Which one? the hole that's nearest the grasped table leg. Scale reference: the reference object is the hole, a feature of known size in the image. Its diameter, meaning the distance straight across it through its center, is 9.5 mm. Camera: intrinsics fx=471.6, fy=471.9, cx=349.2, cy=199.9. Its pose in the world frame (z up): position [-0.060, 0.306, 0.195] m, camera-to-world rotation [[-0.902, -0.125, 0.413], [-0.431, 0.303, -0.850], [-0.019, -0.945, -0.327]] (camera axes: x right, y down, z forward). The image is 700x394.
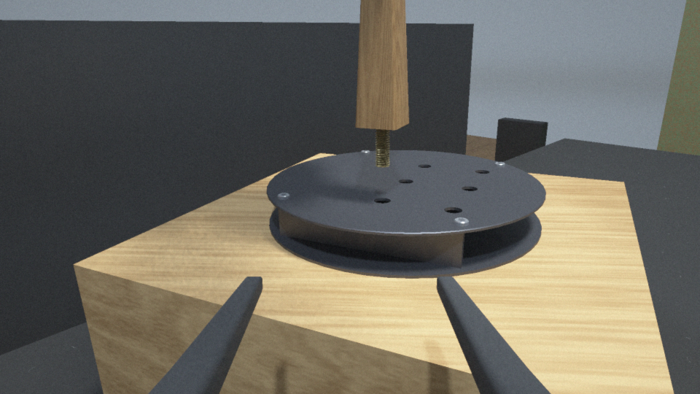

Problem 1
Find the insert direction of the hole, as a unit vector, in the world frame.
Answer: [0.00, 0.00, -1.00]
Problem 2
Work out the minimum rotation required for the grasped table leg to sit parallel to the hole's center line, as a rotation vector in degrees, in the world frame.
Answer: [0, 0, 0]
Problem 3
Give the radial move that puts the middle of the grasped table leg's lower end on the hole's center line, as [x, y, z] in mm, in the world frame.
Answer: [0.0, 0.0, 0.0]
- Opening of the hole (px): (382, 200)
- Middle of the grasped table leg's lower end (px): (382, 165)
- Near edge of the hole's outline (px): (382, 203)
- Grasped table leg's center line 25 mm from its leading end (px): (382, 120)
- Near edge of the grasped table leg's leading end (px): (382, 167)
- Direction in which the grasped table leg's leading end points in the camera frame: [0.02, 0.94, 0.33]
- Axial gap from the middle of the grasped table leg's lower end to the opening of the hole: 20 mm
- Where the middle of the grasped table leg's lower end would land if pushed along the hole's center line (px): (382, 200)
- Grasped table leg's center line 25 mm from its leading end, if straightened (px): (382, 120)
